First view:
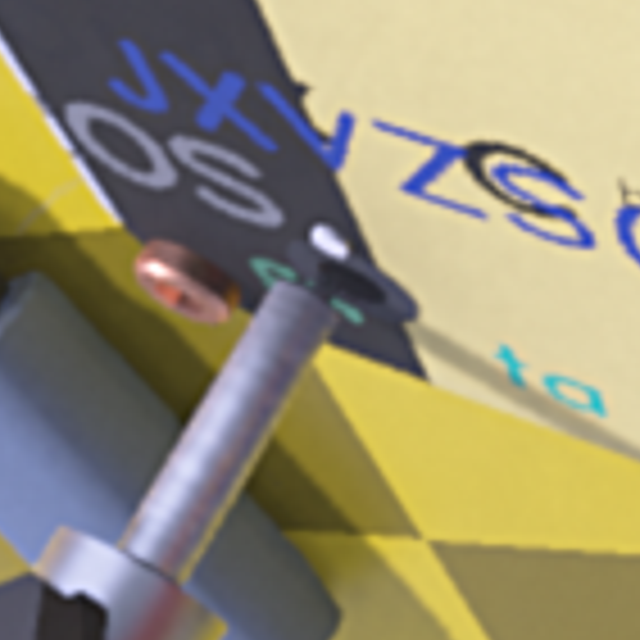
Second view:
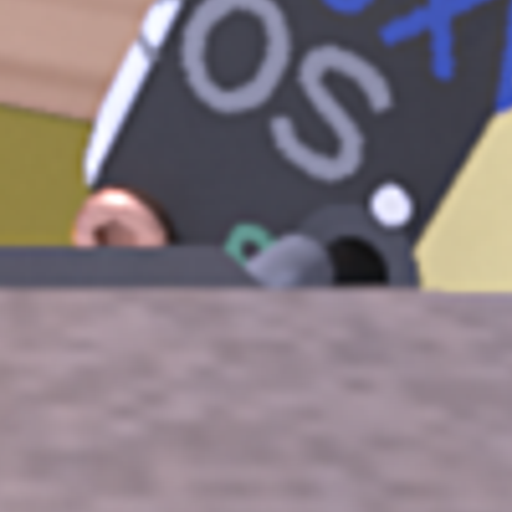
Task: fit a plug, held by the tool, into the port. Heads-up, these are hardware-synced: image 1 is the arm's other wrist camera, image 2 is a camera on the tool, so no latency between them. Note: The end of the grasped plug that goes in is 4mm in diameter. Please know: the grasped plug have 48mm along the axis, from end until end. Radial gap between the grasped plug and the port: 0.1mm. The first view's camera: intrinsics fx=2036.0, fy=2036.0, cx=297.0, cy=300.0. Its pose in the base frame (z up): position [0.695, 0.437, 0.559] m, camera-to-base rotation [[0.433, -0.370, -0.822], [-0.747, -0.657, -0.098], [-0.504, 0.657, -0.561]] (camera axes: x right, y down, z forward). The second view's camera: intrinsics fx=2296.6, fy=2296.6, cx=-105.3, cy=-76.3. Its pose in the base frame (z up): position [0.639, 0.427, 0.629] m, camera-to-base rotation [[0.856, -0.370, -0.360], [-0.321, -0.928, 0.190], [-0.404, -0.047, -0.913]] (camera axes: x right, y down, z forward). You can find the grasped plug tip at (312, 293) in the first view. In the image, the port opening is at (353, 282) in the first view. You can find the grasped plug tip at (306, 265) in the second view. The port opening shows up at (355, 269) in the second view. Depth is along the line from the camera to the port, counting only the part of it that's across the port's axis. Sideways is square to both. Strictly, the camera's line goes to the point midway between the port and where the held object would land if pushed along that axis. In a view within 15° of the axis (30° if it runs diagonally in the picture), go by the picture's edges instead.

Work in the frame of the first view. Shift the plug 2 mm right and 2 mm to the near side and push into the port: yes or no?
No. Swing the plug's tail end 2° right and 3° to the near side, pivoting on its tip. Then make that move, and guide it straight in.
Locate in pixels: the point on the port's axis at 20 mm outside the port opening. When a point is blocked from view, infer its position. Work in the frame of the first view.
(179, 610)
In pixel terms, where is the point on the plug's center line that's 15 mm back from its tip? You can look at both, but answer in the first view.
(172, 528)
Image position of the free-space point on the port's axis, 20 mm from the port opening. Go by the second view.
(207, 403)
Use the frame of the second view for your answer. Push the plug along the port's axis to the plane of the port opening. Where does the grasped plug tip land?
(312, 259)
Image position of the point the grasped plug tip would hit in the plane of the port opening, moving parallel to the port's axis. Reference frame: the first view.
(320, 277)
